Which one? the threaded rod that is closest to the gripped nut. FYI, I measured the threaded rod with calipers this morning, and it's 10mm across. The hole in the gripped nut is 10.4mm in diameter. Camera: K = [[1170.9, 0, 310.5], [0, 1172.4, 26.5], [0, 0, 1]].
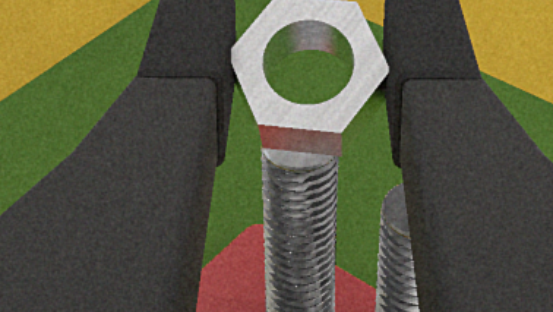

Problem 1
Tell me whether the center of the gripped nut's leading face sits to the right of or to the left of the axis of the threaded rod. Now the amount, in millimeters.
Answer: Right, 1 mm
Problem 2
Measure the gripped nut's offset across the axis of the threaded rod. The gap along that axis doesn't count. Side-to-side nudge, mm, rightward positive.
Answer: -1 mm
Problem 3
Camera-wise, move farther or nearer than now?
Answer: Farther
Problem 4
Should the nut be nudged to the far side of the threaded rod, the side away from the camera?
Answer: Yes
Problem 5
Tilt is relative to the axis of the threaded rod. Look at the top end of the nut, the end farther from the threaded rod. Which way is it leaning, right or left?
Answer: Left
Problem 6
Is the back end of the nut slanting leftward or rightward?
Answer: It slants leftward.
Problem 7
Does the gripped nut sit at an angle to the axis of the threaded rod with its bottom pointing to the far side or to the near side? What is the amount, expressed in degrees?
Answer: Far side, 28°
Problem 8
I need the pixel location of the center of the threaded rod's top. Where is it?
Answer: (300,142)
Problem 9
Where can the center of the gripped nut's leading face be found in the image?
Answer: (310,89)
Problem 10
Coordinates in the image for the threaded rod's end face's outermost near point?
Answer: (299,169)
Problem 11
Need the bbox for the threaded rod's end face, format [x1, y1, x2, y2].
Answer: [262, 116, 338, 169]
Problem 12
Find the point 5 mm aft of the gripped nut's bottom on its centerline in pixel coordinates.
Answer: (309,73)
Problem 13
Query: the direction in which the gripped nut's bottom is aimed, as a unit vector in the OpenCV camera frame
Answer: [0.03, 0.42, 0.91]
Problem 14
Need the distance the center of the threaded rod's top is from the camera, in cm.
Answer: 14.8 cm
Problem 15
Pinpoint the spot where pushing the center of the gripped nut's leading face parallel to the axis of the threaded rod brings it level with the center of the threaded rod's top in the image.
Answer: (310,150)
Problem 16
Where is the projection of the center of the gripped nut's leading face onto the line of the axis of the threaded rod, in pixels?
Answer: (300,81)
